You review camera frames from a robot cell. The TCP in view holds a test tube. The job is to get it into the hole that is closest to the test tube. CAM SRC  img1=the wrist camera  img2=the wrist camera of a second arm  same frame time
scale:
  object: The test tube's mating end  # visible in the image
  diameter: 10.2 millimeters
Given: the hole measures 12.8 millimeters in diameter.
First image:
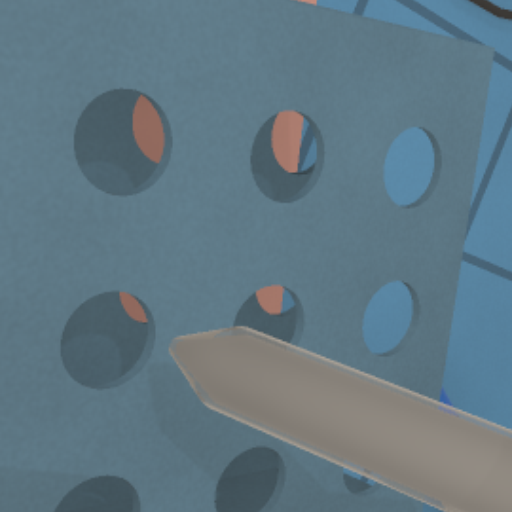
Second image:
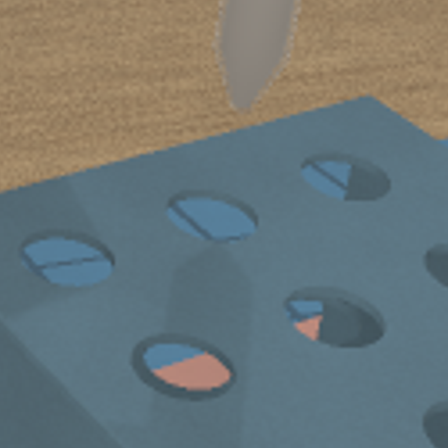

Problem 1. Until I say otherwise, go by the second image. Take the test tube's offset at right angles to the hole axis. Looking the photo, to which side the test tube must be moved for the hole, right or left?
Left

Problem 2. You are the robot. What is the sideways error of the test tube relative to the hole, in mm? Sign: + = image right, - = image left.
+1 mm

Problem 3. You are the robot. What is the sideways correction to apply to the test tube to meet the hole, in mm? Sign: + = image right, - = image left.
-1 mm

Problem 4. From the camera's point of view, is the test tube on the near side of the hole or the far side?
The far side.

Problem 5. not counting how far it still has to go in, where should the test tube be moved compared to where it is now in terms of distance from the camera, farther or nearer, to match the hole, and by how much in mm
nearer, 4 mm
